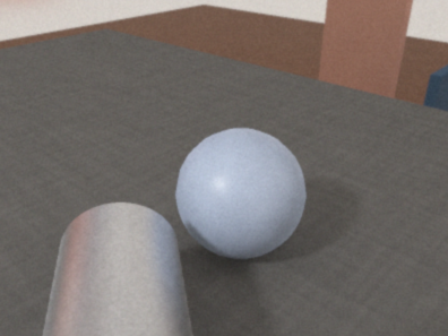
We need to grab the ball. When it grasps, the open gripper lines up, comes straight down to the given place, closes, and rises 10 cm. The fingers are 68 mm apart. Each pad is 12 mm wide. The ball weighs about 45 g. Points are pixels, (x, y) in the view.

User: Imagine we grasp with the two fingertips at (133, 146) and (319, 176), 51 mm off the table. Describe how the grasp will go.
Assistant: The fingers miss it, and close on air.
